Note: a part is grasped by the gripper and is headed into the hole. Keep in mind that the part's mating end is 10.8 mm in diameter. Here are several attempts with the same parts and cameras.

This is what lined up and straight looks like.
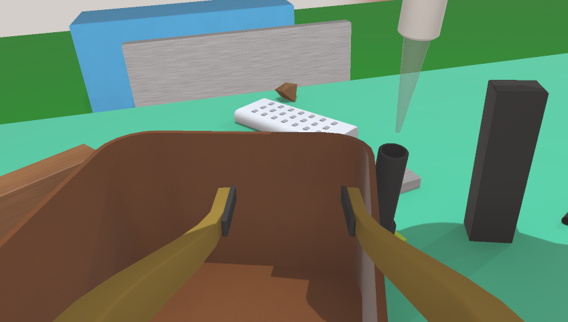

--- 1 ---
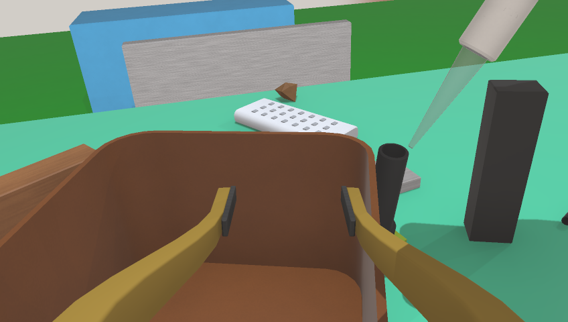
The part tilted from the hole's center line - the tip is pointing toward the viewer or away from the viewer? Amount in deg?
Toward, 21°
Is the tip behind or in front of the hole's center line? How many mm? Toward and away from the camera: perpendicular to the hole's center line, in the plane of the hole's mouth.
In front, 12.9 mm
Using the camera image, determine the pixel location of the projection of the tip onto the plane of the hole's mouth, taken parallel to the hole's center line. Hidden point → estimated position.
[405, 169]

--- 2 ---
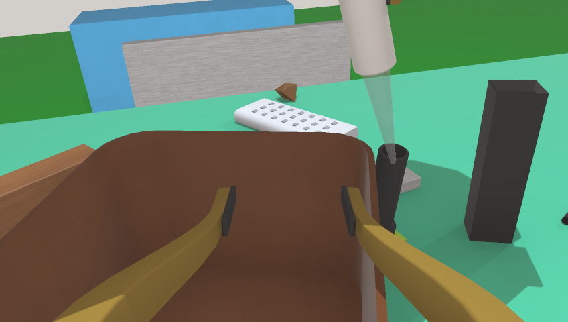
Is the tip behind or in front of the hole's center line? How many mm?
In front, 14.5 mm
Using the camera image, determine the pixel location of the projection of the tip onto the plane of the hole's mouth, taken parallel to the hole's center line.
[392, 168]

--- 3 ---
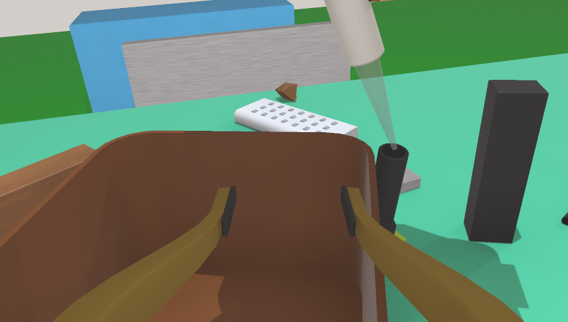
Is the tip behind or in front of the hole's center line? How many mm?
In front, 4.3 mm
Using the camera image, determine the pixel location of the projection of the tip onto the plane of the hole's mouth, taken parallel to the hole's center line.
[393, 155]

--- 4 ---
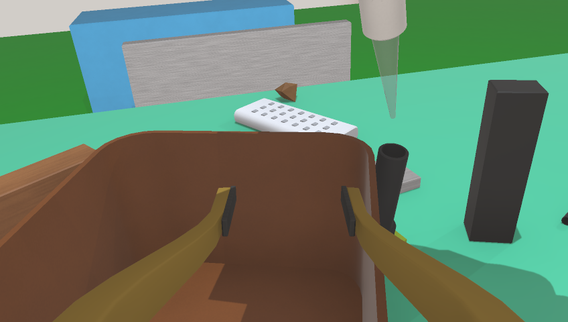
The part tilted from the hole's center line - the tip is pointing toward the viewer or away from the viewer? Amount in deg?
Away, 16°
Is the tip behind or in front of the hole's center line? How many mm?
Behind, 0.5 mm
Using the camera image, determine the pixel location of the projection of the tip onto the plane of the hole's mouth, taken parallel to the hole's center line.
[386, 148]

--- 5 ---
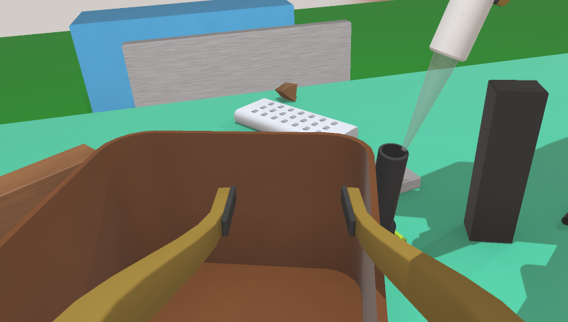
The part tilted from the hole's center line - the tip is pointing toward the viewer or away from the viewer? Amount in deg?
Toward, 19°
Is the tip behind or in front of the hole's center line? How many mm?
In front, 0.8 mm
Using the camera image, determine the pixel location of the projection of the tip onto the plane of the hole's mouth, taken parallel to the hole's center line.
[402, 153]

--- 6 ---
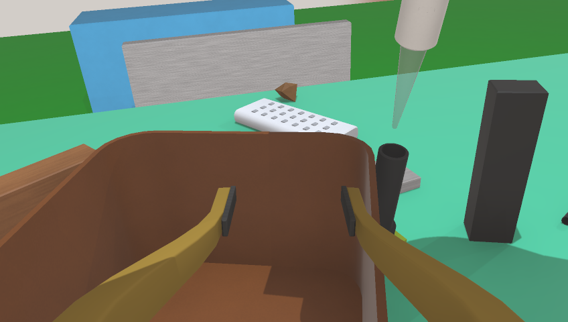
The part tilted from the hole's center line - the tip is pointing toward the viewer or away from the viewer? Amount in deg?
Away, 11°
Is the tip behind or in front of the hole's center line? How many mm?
Behind, 3.7 mm
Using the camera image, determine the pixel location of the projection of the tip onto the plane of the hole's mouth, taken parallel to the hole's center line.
[390, 146]

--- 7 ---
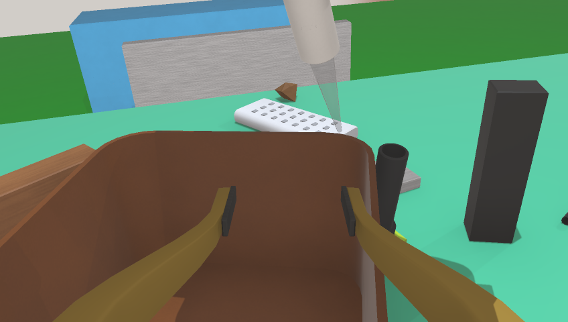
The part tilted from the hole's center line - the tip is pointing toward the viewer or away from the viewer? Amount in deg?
Away, 17°
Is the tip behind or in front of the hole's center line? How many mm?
Behind, 1.3 mm
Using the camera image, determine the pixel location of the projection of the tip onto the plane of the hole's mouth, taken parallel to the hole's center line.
[338, 140]
